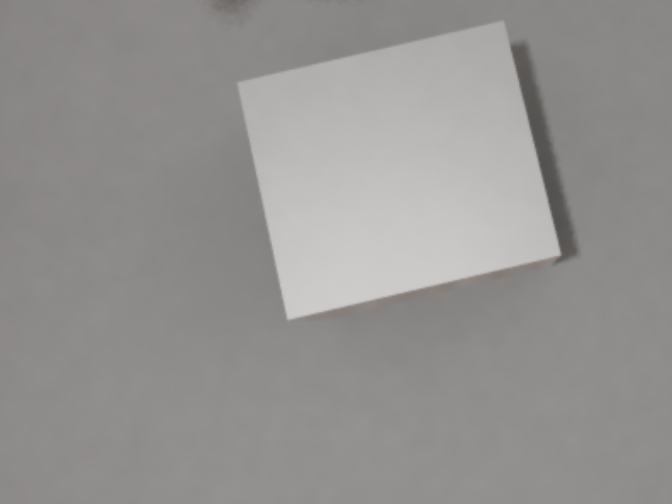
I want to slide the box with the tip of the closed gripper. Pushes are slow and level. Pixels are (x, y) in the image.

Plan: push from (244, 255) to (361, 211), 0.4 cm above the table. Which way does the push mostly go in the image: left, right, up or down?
right

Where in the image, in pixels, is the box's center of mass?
(406, 181)

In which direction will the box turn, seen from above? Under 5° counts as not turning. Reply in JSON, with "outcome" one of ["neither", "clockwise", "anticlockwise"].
{"outcome": "neither"}
